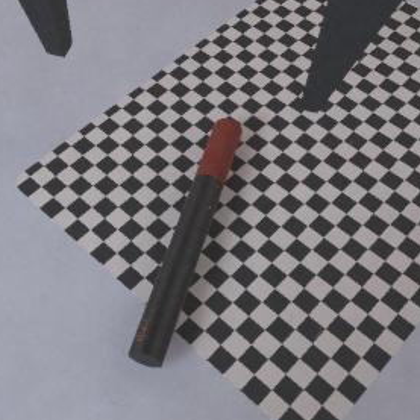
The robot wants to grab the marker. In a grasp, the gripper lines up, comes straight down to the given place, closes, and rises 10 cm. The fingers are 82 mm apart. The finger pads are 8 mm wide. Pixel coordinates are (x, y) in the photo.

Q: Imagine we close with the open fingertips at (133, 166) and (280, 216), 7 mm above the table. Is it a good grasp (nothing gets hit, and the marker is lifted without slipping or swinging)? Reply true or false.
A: true
